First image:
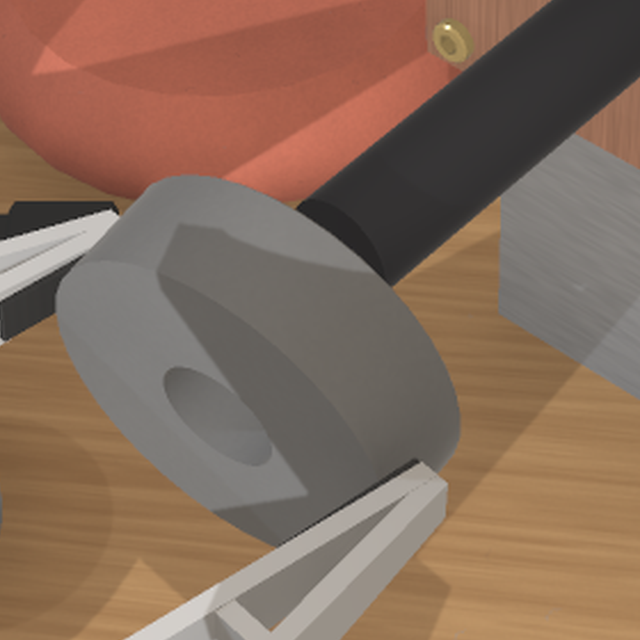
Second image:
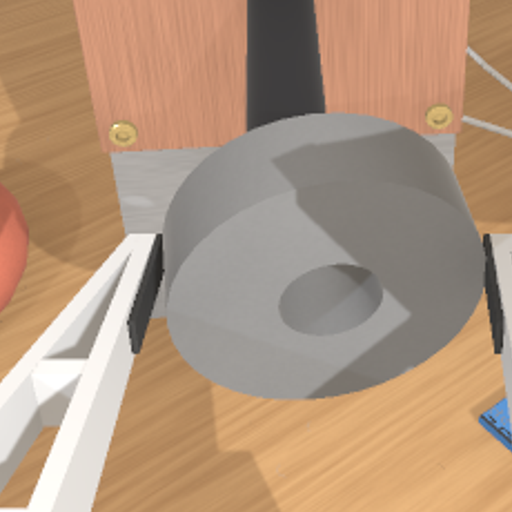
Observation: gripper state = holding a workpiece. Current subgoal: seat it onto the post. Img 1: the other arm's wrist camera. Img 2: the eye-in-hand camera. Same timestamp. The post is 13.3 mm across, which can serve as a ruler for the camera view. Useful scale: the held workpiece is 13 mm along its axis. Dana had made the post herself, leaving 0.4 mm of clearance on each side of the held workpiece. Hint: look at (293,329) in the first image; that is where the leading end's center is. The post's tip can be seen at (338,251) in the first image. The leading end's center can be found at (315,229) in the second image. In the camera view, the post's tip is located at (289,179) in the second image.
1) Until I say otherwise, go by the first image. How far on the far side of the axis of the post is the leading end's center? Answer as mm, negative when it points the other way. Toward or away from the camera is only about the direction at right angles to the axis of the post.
-1.0

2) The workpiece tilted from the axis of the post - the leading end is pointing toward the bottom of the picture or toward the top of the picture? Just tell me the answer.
Up
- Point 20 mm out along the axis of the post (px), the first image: (209,358)
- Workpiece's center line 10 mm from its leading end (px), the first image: (236,394)
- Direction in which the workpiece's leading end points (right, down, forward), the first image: [0.61, -0.70, 0.37]
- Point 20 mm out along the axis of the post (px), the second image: (293,270)
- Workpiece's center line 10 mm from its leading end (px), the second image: (327,281)
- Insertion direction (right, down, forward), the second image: [-0.10, -0.57, 0.82]
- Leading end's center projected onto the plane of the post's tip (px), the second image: (311,183)
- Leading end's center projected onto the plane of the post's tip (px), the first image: (362,272)

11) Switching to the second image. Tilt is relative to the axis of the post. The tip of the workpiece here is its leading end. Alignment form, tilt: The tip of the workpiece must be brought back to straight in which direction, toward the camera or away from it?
The tip must be brought back 5° away from the camera.

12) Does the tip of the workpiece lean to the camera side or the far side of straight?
It leans to the camera side, by 5°.
